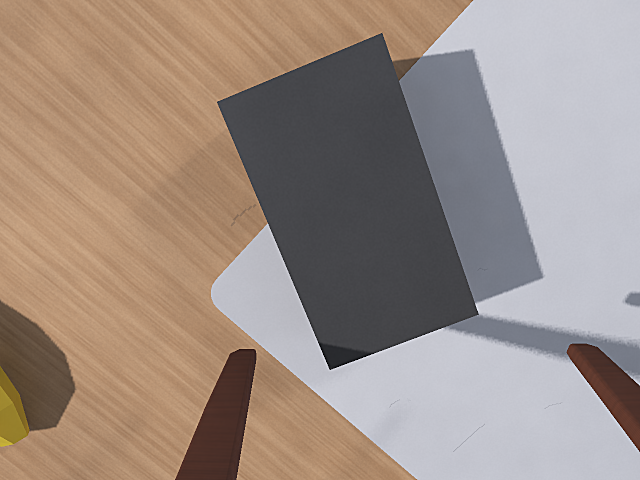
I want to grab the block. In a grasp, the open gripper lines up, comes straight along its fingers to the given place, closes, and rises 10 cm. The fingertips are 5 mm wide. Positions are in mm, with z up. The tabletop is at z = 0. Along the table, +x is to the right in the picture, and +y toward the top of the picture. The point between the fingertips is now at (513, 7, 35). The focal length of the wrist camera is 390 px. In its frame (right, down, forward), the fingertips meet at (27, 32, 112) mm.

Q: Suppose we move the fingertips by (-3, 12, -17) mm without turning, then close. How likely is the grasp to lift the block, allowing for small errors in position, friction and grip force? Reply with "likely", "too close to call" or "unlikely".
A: likely

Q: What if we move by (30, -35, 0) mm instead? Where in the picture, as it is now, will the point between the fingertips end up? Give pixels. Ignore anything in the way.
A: (508, 458)

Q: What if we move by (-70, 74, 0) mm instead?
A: (150, 78)

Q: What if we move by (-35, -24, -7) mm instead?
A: (294, 413)
